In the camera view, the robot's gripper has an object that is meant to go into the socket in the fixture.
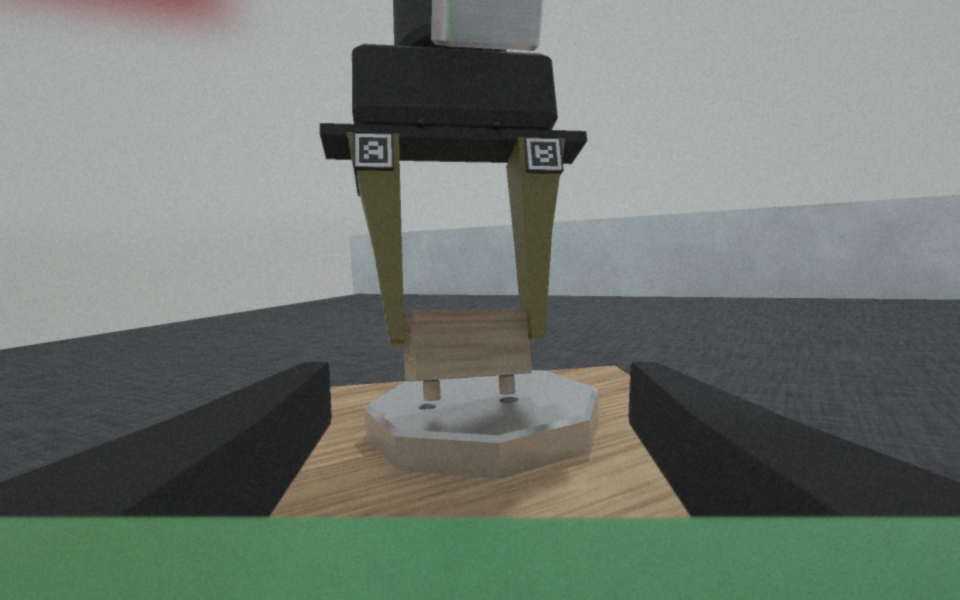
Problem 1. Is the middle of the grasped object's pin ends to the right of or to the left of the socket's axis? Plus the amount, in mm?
1.3 mm right
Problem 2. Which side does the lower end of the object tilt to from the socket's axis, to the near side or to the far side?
near side
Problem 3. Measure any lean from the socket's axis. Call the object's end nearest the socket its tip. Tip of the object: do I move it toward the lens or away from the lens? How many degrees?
Away from the lens, 14°
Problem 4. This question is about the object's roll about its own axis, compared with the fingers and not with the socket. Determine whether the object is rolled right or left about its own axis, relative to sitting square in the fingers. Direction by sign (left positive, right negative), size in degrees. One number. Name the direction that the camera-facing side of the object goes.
-16
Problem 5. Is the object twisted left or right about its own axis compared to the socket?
right
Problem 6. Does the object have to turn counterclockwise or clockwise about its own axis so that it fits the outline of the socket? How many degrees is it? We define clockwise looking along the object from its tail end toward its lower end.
21 degrees clockwise
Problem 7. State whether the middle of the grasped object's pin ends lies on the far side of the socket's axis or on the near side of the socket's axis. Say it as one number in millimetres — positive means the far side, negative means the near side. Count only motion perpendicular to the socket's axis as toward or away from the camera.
-2.9
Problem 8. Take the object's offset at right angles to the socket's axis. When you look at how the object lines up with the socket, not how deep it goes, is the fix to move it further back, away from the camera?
Yes
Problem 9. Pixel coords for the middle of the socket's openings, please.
(468, 403)
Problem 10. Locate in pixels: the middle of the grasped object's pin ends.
(471, 397)
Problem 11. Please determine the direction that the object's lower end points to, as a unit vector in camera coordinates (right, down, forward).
[0.06, 0.99, -0.13]
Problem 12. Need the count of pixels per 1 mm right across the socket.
2.4
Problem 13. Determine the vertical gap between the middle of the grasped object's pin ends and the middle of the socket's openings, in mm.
3.4
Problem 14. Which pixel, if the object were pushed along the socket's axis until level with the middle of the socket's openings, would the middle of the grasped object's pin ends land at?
(471, 405)
